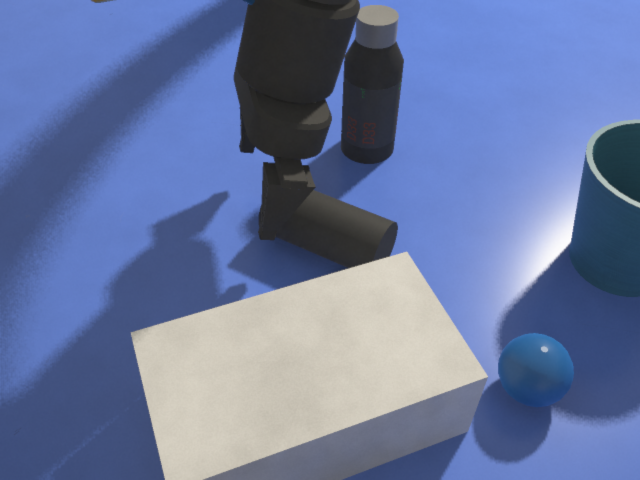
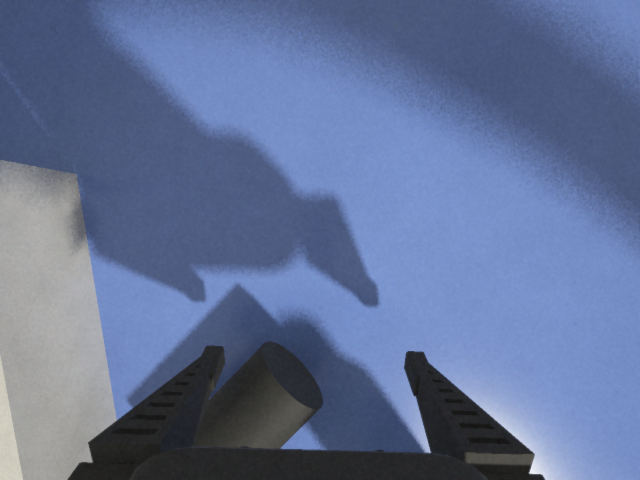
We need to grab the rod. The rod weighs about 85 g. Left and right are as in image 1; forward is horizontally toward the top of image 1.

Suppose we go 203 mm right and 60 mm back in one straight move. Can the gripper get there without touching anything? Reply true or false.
false
